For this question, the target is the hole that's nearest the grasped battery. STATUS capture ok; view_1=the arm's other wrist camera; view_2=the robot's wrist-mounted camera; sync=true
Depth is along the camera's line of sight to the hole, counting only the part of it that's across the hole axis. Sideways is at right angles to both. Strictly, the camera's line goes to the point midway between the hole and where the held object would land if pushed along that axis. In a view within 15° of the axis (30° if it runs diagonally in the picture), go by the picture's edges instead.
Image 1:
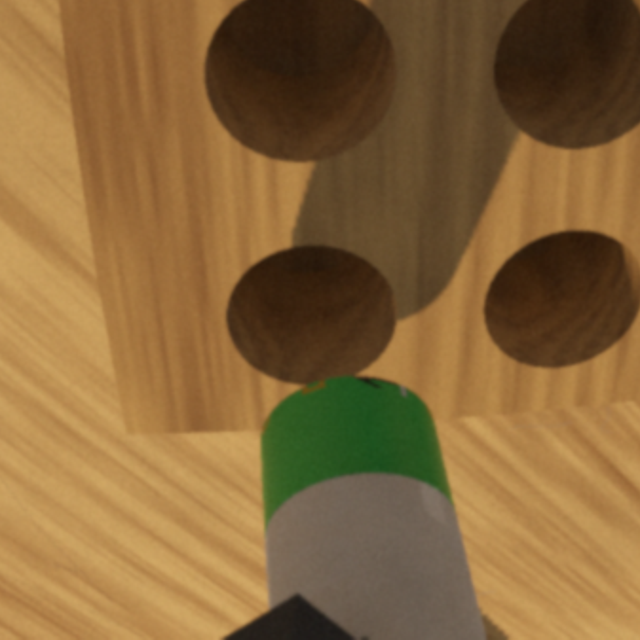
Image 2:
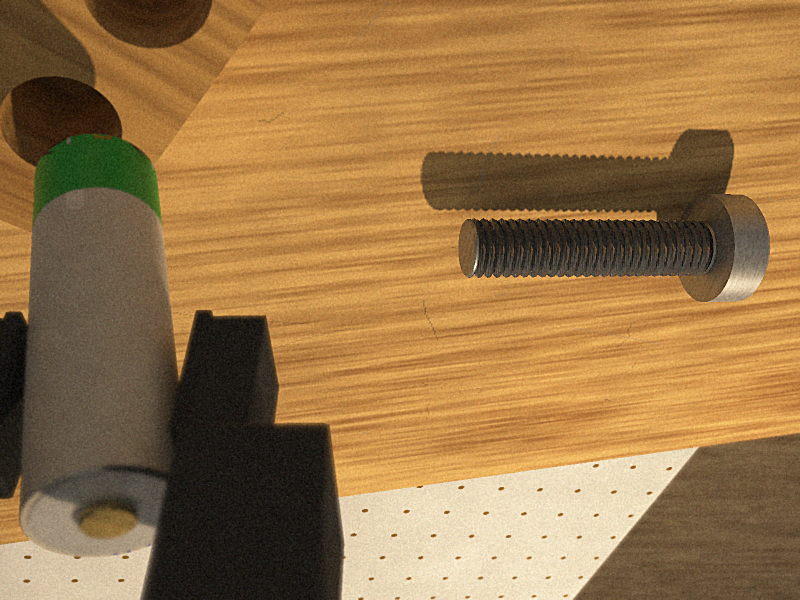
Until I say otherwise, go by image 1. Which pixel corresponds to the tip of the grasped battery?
(348, 437)

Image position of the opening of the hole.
(312, 318)

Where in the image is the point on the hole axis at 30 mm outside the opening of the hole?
(322, 478)

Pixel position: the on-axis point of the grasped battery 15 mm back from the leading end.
(361, 534)

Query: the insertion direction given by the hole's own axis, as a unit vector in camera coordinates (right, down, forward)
[-0.11, -0.40, 0.91]

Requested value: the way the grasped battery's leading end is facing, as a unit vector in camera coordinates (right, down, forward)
[-0.14, -0.47, 0.87]

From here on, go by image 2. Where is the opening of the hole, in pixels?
(61, 127)

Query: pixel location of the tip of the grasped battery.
(97, 180)

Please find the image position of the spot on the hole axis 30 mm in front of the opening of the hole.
(44, 227)

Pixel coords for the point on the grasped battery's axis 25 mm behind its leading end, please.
(100, 275)

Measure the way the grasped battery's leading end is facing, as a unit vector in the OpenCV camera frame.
[-0.25, -0.70, 0.66]

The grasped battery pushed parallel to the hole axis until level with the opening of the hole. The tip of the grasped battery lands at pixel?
(103, 131)

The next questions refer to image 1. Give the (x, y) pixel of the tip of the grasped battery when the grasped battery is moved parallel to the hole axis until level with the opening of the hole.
(340, 358)

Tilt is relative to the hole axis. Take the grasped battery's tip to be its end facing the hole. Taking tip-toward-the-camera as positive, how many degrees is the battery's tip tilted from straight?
4.8 degrees

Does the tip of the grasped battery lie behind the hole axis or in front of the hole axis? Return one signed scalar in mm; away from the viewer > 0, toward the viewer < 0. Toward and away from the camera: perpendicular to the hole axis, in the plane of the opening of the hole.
+6.8

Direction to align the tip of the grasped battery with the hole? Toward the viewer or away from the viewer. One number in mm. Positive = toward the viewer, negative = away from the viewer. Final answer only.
+6.8

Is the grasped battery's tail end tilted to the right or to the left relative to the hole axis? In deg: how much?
Right, 1.4°

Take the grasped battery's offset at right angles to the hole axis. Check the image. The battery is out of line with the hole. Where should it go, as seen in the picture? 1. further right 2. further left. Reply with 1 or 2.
2

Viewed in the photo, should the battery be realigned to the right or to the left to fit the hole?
Left
